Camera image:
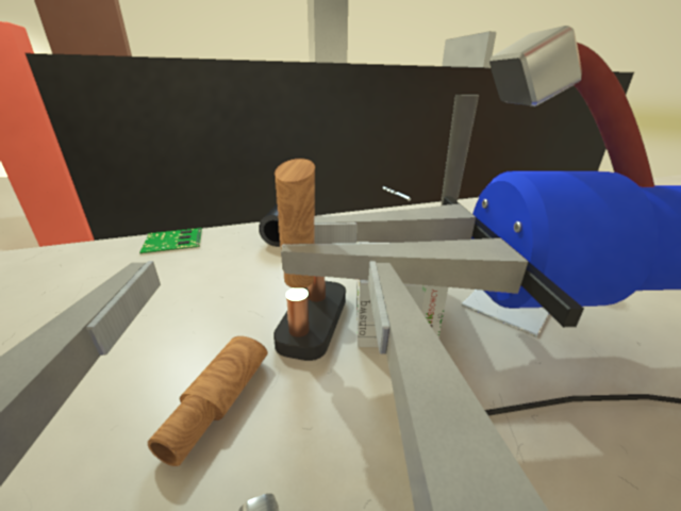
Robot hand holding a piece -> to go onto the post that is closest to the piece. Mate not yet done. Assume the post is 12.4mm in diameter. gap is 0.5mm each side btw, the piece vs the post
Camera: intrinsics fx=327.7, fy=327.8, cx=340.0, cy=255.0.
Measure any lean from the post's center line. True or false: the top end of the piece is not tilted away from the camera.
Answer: True

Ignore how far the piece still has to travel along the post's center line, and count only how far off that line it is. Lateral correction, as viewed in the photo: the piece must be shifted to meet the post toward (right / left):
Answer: Left
